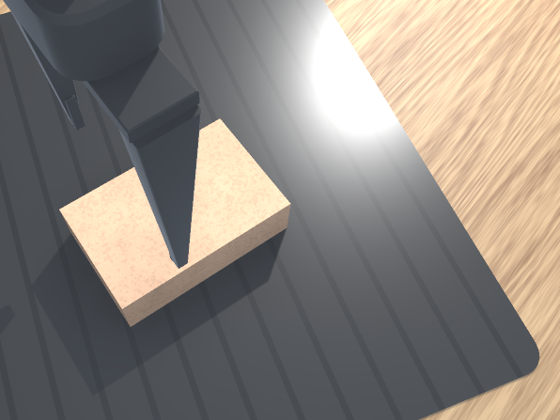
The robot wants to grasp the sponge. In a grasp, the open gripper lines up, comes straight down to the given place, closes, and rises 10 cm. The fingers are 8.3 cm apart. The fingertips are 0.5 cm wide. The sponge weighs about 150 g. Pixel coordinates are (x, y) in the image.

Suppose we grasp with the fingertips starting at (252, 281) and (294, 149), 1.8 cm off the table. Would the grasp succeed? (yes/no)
no
